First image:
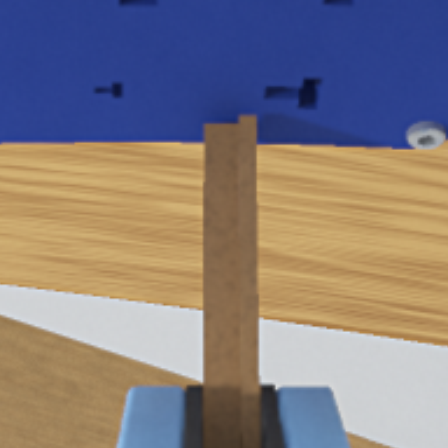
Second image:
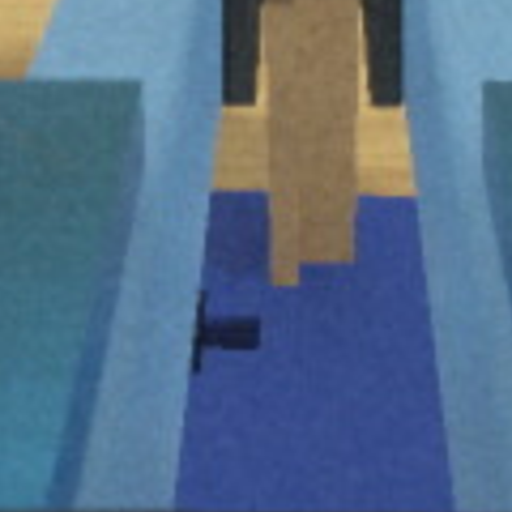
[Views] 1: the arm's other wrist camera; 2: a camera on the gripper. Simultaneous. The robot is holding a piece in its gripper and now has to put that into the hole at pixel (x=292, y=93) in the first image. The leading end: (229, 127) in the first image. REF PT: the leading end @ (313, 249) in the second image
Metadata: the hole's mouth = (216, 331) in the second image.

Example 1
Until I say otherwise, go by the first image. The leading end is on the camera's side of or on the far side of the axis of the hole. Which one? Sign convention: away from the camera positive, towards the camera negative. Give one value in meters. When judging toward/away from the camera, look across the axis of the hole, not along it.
0.0068
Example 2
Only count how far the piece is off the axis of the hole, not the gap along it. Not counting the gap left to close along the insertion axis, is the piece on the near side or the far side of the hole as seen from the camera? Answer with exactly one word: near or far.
far
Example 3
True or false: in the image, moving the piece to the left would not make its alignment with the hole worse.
False
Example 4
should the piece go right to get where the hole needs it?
yes
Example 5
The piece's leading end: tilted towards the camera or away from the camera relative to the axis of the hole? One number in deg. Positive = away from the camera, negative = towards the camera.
-3
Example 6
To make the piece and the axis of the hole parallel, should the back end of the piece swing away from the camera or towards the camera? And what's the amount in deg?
3° towards
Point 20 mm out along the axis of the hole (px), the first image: (297, 214)
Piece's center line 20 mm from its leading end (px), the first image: (229, 250)
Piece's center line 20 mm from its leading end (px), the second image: (312, 126)
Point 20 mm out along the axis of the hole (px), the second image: (205, 223)
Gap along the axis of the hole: 0.0012 m
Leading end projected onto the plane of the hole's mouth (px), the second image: (313, 255)
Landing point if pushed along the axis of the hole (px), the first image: (229, 120)
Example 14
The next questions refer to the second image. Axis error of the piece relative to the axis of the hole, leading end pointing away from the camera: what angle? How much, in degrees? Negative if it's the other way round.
-3
